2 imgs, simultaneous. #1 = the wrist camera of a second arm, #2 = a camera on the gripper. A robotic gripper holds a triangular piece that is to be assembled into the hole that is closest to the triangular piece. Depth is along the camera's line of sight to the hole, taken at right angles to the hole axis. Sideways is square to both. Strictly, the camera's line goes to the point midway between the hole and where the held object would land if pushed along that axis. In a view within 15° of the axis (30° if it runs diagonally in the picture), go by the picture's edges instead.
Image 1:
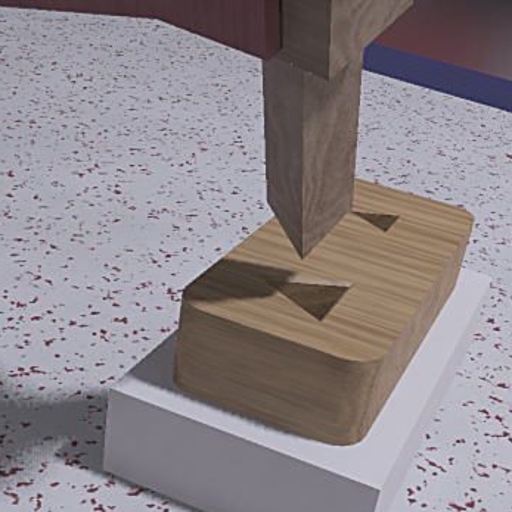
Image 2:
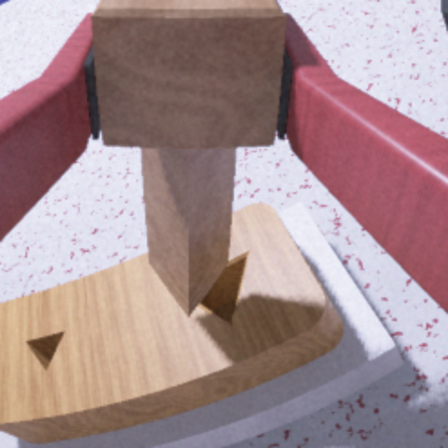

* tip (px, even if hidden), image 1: (307, 224)
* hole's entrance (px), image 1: (310, 291)
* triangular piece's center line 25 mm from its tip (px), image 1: (308, 146)
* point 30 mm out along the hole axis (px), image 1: (333, 177)
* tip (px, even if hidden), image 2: (188, 282)
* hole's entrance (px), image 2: (216, 288)
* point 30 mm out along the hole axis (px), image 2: (168, 238)
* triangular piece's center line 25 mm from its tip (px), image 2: (188, 220)
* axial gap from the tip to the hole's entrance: 15.7 mm
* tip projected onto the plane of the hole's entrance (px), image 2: (212, 304)
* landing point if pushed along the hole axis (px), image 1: (296, 282)

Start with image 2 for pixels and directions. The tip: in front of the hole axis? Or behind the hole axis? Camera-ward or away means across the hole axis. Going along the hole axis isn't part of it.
in front

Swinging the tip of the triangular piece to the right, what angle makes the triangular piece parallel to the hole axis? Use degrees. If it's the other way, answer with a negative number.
+24

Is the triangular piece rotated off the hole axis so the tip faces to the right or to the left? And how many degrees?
left, 24°

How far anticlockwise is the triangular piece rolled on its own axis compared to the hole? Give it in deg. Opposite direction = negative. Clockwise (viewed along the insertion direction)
-13

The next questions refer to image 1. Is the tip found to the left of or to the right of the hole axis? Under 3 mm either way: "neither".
left

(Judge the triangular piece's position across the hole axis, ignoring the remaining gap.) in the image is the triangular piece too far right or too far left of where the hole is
too far left
